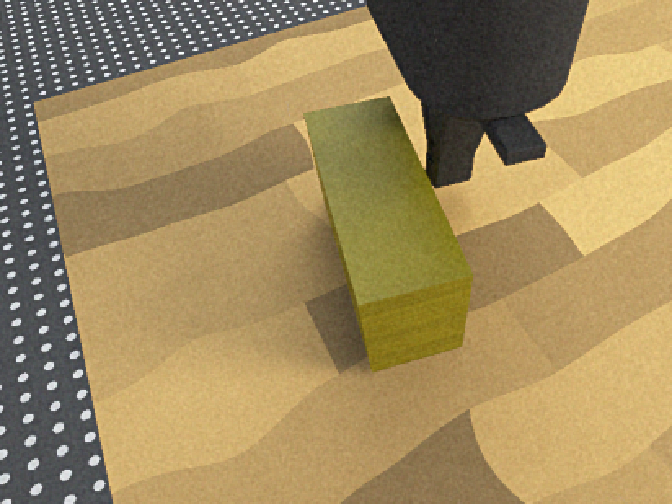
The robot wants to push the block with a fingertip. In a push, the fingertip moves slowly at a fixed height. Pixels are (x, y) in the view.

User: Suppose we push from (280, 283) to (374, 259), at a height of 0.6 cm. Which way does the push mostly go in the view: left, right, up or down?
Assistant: right

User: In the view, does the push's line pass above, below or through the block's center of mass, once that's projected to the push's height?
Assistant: Through it

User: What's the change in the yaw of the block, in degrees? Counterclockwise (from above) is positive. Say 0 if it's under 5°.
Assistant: 0
